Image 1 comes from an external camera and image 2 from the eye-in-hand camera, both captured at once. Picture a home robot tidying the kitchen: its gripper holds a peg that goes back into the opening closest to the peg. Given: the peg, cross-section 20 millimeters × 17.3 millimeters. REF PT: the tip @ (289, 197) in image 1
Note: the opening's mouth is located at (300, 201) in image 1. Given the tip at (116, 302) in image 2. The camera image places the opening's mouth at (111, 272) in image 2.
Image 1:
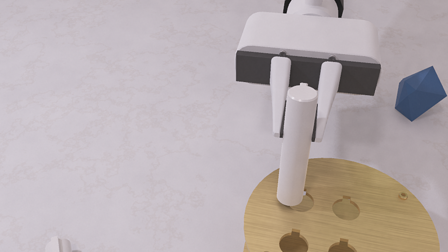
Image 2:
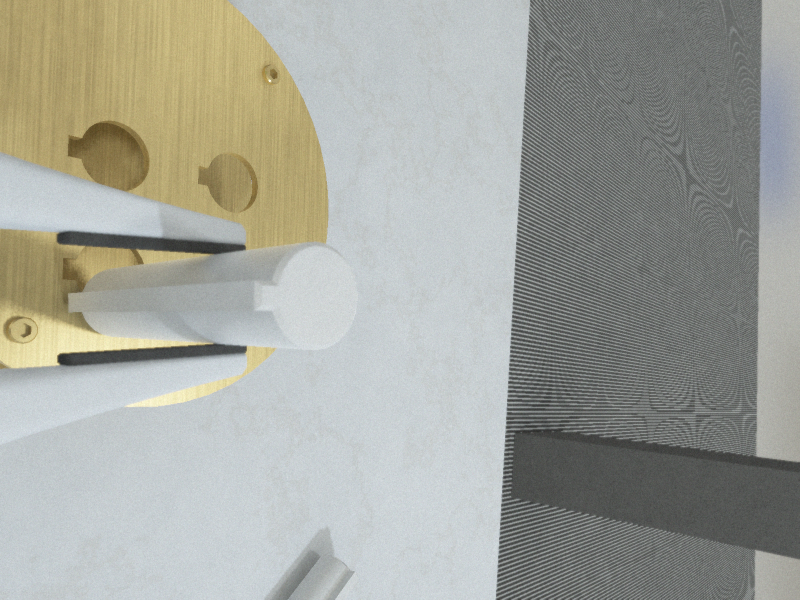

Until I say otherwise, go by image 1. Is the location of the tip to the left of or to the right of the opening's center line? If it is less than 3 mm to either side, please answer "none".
Left

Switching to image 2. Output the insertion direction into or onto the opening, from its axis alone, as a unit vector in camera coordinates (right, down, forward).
[-0.76, 0.01, 0.64]

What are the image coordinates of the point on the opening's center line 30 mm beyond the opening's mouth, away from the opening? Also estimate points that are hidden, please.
(174, 266)

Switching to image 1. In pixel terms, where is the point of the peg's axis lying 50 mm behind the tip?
(297, 138)

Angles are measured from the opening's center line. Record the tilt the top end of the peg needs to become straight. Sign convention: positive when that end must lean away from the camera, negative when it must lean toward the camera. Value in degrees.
-4.7°

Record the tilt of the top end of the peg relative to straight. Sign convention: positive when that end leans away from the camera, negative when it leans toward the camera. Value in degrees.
4.7°

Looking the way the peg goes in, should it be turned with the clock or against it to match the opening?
With it

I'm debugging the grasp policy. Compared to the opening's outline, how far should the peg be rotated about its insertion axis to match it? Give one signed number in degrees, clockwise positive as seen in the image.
2.6°

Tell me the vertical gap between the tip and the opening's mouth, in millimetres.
2.1 mm

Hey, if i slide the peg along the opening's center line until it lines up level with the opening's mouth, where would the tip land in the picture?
(289, 199)

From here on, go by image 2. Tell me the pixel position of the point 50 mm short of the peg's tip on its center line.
(215, 299)

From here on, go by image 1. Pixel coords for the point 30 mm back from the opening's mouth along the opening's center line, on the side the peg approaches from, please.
(305, 170)

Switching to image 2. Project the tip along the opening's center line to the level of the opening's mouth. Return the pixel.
(112, 302)
